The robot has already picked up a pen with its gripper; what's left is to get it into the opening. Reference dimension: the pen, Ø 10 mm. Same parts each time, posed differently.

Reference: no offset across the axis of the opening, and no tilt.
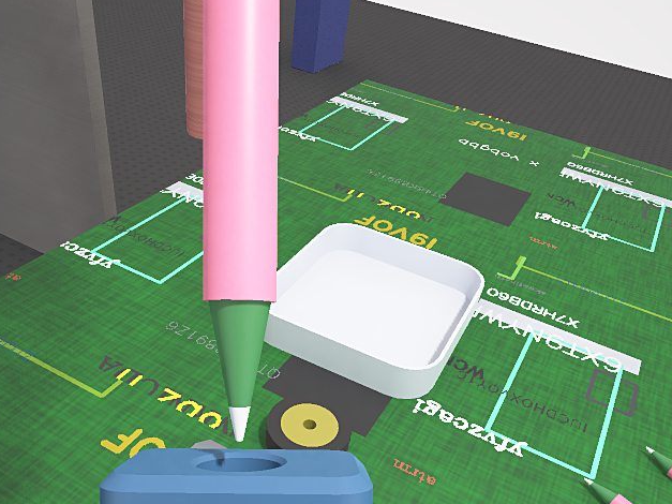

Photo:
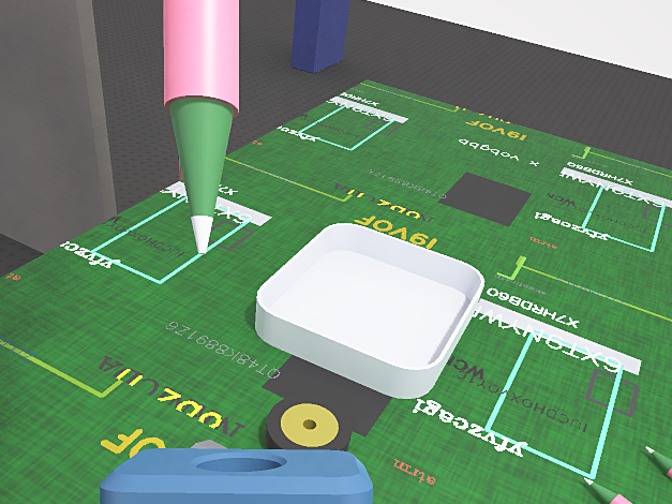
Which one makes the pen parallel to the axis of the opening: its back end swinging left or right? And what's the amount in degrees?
0°
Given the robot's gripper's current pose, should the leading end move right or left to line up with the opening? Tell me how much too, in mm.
right, 5 mm
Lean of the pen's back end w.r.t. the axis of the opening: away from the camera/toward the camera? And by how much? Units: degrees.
away, 1°
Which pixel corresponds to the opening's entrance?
[239, 461]
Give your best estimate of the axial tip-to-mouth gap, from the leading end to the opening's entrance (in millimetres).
29 mm

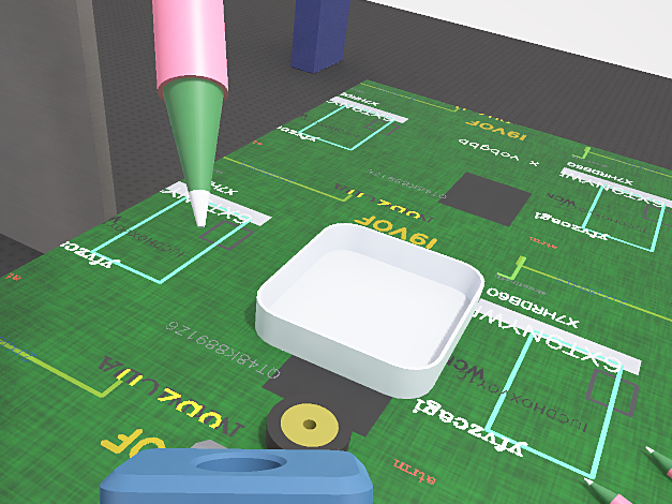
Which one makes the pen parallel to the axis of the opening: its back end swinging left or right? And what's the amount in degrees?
right, 3°
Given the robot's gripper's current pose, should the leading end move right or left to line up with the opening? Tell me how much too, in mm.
right, 5 mm
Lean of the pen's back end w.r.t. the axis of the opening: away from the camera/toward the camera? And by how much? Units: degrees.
away, 6°
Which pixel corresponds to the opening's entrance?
[239, 461]
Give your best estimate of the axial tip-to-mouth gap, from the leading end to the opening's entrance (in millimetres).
33 mm

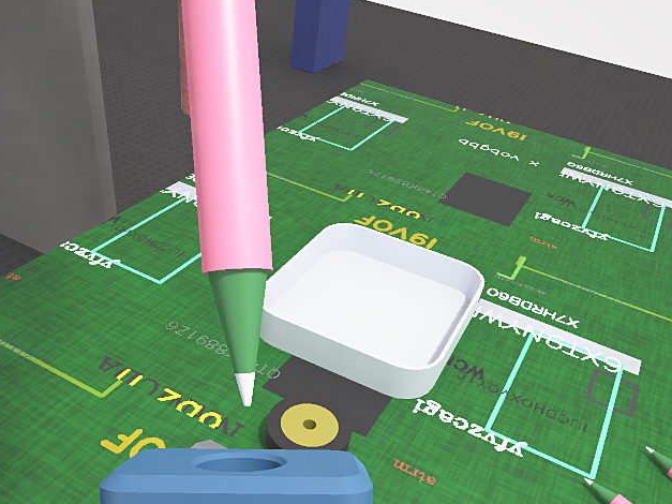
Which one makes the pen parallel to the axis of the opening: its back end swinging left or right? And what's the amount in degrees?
right, 4°
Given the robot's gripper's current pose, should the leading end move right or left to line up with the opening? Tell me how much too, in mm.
left, 1 mm
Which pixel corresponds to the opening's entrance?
[239, 461]
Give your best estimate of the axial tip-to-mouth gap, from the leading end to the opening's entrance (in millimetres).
7 mm

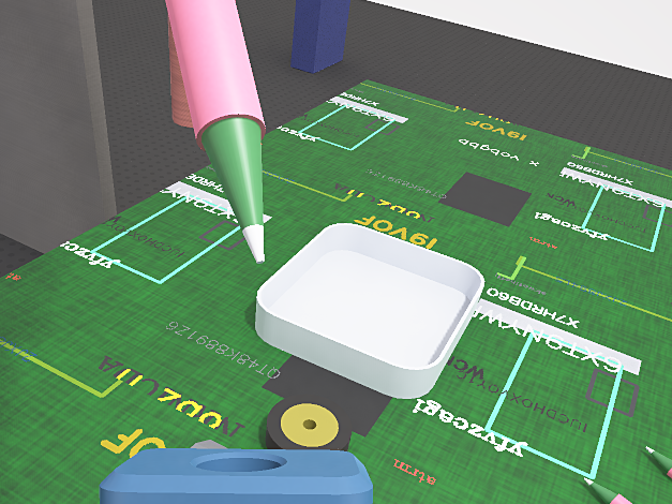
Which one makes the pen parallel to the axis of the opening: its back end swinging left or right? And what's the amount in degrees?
right, 13°
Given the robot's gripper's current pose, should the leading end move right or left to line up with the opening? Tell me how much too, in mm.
left, 3 mm
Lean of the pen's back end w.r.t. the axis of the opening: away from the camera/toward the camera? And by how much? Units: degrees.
away, 15°
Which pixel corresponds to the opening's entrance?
[239, 461]
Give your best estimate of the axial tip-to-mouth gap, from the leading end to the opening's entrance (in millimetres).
28 mm

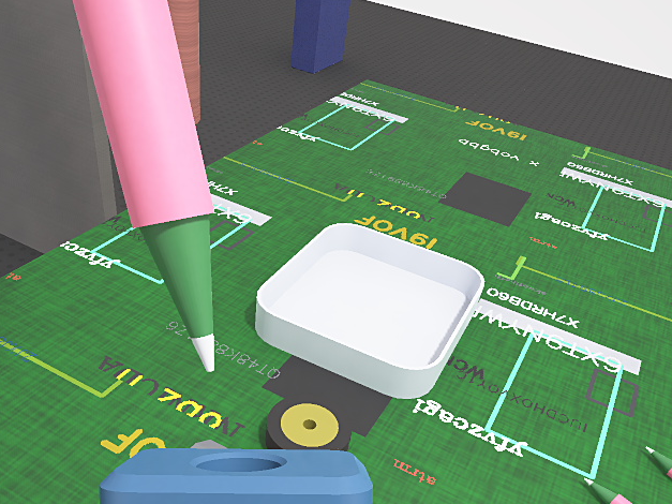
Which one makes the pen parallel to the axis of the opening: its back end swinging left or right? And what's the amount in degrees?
right, 13°
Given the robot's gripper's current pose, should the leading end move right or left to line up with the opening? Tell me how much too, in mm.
right, 4 mm
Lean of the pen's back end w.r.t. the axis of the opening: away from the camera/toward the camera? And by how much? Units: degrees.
toward, 11°
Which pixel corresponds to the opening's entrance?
[239, 461]
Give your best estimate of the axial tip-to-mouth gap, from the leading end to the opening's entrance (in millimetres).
13 mm

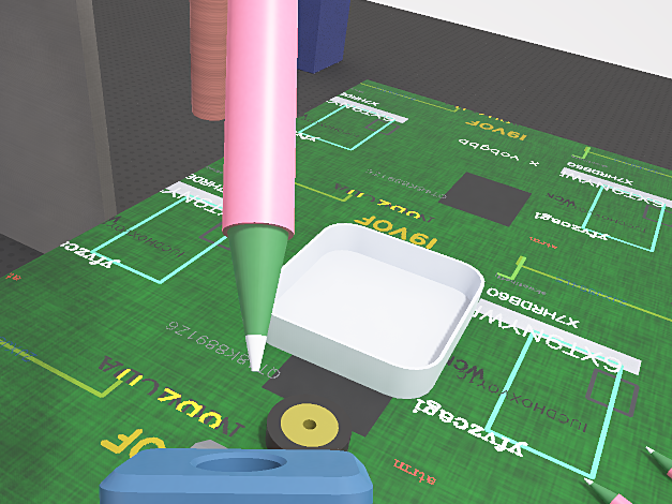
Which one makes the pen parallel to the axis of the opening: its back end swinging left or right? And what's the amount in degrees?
left, 1°
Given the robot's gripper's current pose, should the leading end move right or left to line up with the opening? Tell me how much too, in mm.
left, 2 mm
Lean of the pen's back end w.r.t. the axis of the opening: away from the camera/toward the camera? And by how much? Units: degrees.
away, 8°
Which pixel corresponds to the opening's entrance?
[239, 461]
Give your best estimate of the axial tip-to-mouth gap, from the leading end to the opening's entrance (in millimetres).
13 mm

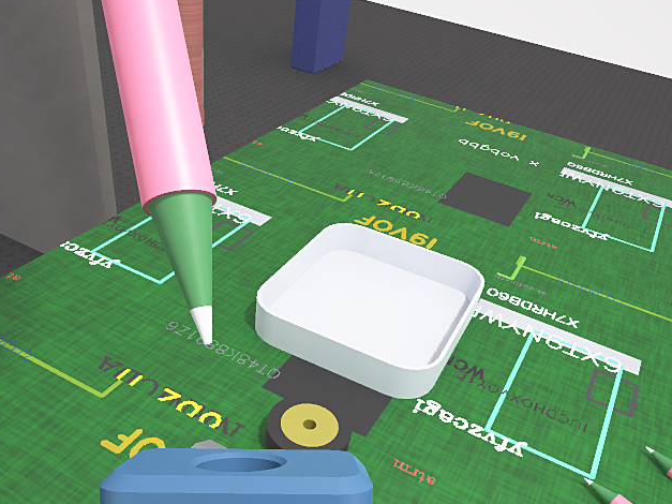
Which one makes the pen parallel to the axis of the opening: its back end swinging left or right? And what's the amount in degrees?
right, 11°
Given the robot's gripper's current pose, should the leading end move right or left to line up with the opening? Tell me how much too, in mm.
right, 4 mm
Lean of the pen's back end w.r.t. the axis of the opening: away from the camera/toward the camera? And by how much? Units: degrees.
away, 9°
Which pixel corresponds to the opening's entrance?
[239, 461]
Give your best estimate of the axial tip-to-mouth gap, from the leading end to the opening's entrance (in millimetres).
16 mm
